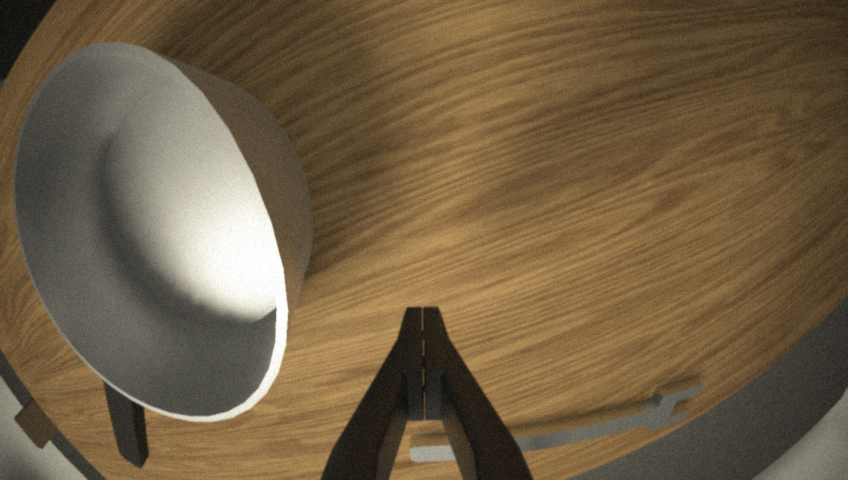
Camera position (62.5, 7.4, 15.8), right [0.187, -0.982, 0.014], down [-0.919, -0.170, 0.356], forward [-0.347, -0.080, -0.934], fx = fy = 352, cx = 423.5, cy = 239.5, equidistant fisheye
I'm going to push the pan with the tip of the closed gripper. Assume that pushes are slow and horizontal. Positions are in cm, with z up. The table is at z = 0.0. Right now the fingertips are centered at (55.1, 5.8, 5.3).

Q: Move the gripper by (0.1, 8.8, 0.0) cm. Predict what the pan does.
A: It slides along with almost no turn.

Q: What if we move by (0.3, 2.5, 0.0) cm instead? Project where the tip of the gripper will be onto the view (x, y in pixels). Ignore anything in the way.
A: (355, 314)

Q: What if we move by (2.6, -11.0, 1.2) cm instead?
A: (695, 318)

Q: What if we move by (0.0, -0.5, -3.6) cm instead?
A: (433, 286)

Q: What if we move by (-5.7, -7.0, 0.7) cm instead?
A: (542, 446)
